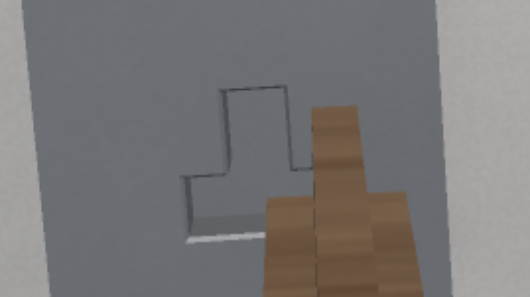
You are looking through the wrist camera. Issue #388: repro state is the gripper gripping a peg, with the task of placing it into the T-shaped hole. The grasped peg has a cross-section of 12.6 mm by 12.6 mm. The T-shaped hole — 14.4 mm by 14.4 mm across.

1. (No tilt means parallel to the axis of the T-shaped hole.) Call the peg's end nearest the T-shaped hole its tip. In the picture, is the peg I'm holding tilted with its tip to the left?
Yes
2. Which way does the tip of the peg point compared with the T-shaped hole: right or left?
Left
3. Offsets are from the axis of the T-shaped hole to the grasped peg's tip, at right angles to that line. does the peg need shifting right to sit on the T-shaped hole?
no
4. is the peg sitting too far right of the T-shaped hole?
yes
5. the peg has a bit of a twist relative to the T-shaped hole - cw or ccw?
cw
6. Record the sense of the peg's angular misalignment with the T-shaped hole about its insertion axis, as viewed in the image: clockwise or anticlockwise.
clockwise
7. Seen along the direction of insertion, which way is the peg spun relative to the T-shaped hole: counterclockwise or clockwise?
It's spun clockwise.
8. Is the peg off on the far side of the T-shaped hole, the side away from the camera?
No
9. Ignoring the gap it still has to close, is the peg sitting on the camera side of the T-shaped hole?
Yes
